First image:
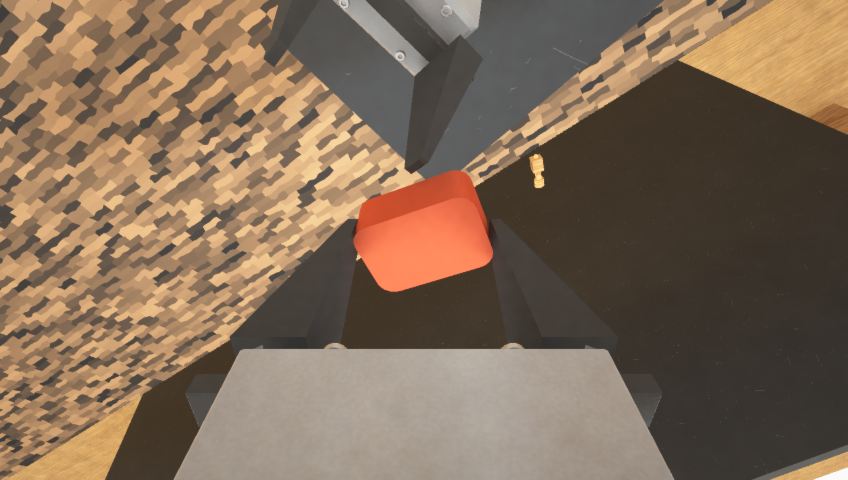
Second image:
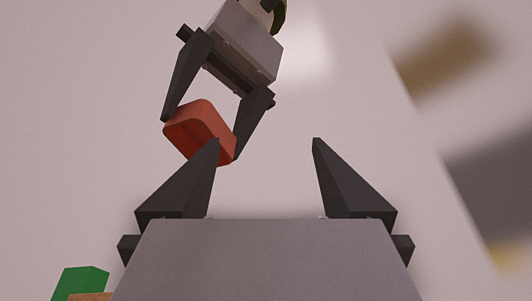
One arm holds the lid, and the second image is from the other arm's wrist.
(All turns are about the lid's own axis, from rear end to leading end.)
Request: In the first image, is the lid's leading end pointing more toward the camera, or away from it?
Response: Away
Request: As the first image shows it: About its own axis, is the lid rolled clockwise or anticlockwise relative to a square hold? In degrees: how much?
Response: 22 degrees anticlockwise
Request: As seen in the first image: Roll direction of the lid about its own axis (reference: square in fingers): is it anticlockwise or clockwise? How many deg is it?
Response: 22 degrees anticlockwise
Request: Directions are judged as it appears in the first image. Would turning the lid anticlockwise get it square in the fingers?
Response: No
